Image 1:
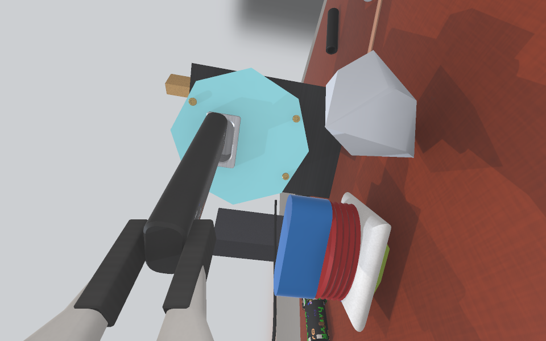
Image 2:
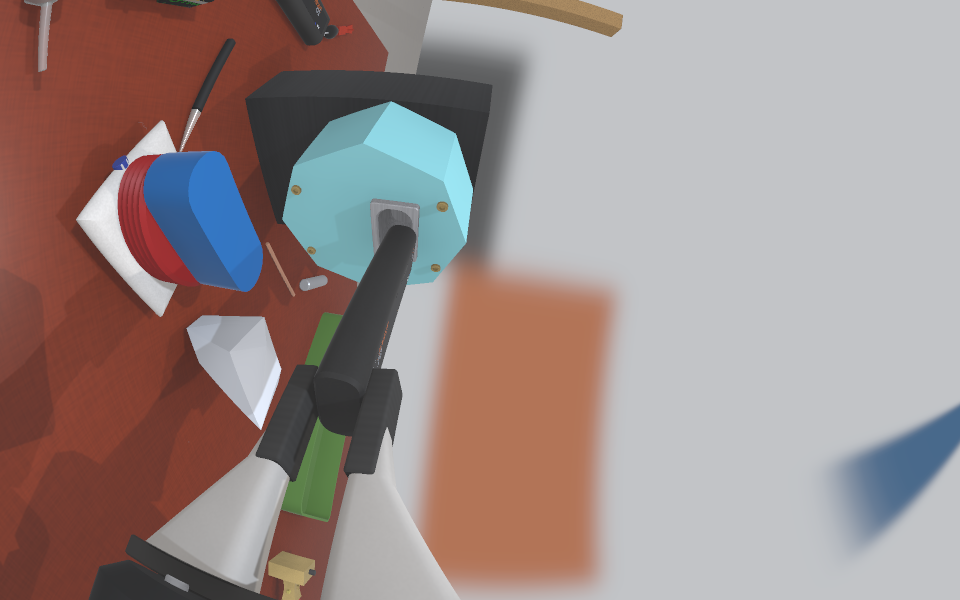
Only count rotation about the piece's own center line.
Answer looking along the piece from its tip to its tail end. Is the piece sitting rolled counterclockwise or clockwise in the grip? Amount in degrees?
Counterclockwise, 14°
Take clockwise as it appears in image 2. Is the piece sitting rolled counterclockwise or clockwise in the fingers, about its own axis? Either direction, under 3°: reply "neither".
Clockwise
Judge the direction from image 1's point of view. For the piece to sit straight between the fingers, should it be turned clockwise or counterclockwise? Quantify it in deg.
Counterclockwise, 14°
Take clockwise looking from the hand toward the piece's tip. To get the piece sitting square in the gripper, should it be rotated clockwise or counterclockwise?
Counterclockwise
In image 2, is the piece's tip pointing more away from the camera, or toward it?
Away
